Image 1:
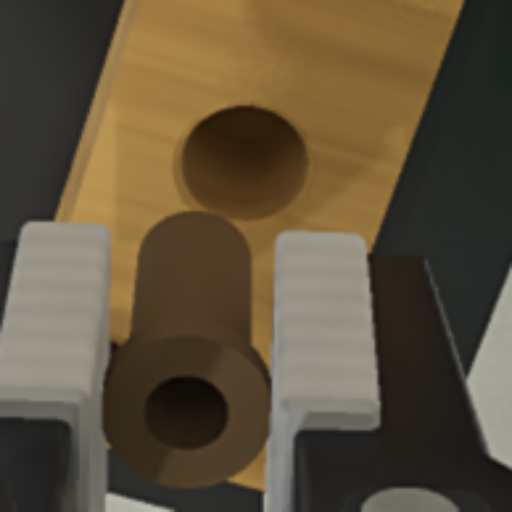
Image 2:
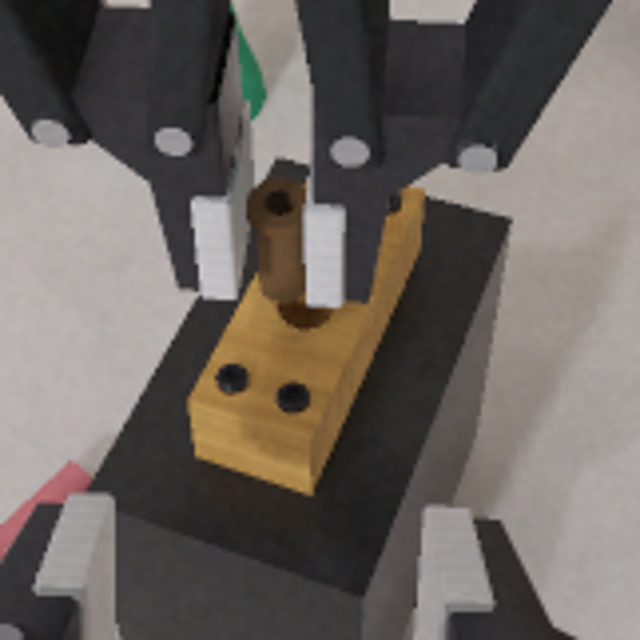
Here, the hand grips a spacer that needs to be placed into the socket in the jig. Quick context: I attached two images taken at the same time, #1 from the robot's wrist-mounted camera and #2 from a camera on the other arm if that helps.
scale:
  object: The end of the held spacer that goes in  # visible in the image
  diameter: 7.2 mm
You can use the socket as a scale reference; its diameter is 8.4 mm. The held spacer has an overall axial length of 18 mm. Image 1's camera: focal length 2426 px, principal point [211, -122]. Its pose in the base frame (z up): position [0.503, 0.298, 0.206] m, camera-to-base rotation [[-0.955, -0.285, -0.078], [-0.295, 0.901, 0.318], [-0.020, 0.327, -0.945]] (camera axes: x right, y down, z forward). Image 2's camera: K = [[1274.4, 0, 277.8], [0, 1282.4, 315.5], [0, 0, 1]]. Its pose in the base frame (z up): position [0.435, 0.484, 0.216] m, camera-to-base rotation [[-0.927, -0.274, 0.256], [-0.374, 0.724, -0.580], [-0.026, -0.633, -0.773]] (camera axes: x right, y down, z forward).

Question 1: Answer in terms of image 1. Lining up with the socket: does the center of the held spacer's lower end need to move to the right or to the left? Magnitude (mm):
Right, 3.0 mm
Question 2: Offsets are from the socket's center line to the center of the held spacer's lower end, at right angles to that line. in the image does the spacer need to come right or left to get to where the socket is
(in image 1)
right
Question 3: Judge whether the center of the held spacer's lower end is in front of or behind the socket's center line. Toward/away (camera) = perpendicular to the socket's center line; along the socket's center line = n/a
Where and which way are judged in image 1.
Behind
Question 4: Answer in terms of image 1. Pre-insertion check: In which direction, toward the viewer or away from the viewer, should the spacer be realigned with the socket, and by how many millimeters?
Toward the viewer, 2.8 mm
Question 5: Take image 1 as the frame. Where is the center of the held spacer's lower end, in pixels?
[194, 262]
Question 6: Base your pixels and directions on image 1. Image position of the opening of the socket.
[244, 167]
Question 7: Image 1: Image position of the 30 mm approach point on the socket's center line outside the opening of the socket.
[240, 413]
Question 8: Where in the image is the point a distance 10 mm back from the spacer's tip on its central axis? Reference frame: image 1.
[190, 343]
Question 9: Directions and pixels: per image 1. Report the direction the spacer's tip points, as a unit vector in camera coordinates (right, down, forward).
[0.02, -0.33, 0.94]
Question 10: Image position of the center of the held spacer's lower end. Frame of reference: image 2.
[283, 285]
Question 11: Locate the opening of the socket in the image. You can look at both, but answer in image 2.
[305, 306]
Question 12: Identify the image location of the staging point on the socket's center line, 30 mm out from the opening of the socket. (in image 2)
[302, 167]
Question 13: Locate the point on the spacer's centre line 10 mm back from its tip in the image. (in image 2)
[281, 239]
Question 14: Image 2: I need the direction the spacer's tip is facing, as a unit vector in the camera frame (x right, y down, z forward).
[0.03, 0.63, 0.77]
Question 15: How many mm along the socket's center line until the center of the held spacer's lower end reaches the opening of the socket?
8.1 mm
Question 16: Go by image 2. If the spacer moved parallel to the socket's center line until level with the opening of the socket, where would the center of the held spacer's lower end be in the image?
[284, 318]
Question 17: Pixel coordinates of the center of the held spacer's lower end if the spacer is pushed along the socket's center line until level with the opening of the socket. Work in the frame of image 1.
[198, 204]
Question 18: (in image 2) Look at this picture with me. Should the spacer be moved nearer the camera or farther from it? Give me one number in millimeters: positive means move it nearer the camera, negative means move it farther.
-2.4 mm
